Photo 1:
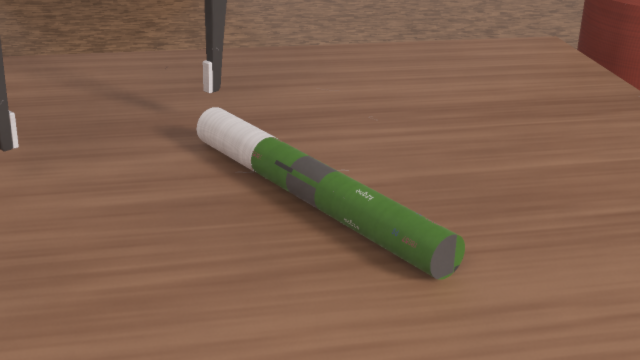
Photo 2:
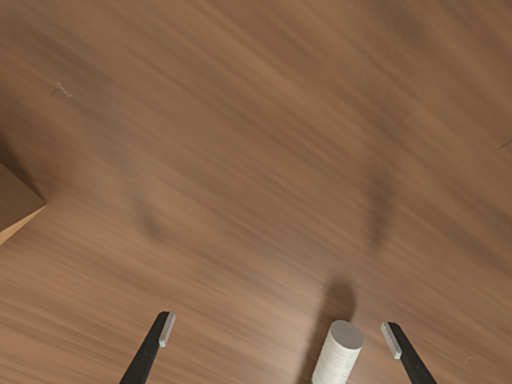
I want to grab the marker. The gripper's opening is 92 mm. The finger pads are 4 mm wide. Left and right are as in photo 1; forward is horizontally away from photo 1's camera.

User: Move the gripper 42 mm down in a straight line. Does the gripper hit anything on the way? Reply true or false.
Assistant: true
